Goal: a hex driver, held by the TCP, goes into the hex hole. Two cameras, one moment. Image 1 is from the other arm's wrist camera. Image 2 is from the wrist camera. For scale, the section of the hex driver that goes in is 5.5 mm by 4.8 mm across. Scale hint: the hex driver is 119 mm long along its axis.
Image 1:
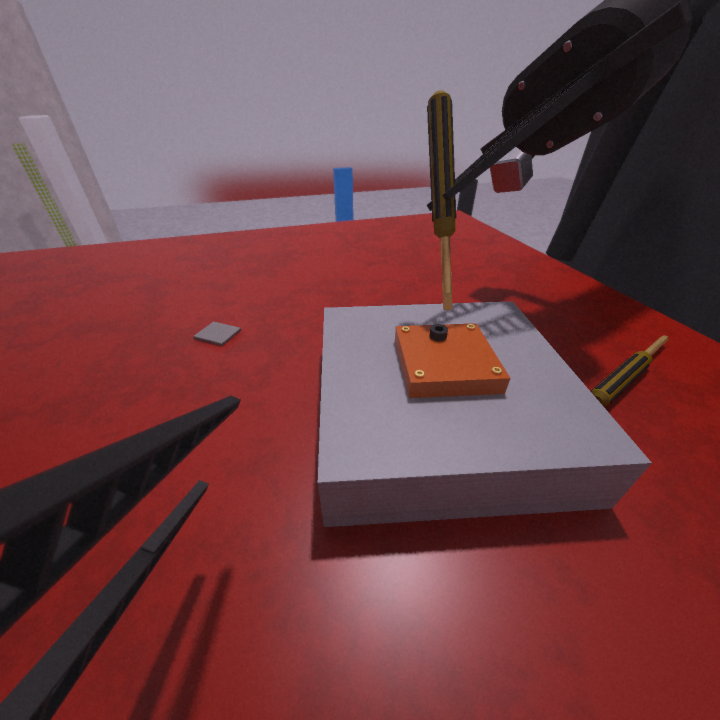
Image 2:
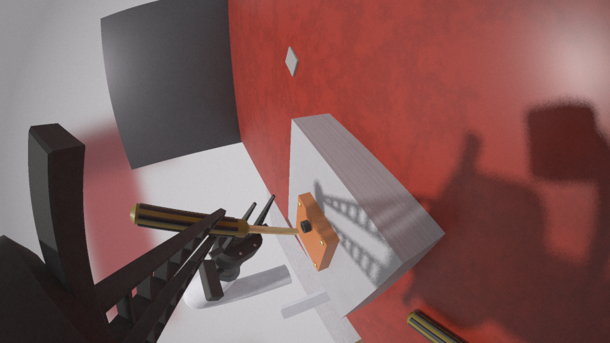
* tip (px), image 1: (447, 309)
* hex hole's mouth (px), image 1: (439, 328)
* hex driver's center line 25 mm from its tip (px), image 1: (446, 267)
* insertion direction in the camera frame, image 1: [0.00, 0.79, 0.62]
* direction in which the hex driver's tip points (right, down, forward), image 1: [0.08, 0.99, 0.13]
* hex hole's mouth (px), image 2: (302, 227)
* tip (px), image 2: (296, 231)
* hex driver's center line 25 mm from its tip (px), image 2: (269, 230)
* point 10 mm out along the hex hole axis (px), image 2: (291, 231)
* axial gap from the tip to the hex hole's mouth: 8.7 mm
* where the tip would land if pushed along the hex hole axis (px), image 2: (306, 228)
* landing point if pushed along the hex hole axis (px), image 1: (445, 322)
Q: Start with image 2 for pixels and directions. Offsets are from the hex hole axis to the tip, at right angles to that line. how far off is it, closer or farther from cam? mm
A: closer, 9.0 mm
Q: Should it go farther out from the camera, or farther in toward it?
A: Farther out from the camera, 9.0 mm.
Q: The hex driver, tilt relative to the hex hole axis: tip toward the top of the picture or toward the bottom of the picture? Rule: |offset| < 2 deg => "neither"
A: down
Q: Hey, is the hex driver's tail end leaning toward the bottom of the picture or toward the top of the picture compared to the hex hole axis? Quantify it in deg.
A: 17 deg up
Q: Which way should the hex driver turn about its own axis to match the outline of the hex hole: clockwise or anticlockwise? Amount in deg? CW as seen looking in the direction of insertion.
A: Unclear from this view: somewhere between 7 deg clockwise and 38 deg anticlockwise. A closer look or another angle would help.
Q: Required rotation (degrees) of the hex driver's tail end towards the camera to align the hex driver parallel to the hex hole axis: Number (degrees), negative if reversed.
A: -26
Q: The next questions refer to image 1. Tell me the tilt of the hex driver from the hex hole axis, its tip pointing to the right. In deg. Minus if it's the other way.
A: +12
